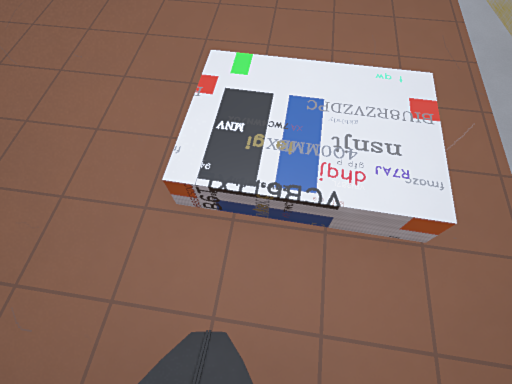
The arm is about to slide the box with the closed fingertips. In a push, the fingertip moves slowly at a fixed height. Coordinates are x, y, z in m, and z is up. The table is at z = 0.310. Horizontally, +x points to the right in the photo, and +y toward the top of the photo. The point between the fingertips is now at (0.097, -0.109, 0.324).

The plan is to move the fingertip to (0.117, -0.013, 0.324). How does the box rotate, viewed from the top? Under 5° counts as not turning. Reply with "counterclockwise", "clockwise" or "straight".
clockwise

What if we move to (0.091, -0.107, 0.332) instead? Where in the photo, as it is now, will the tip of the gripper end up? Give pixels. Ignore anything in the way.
(189, 331)
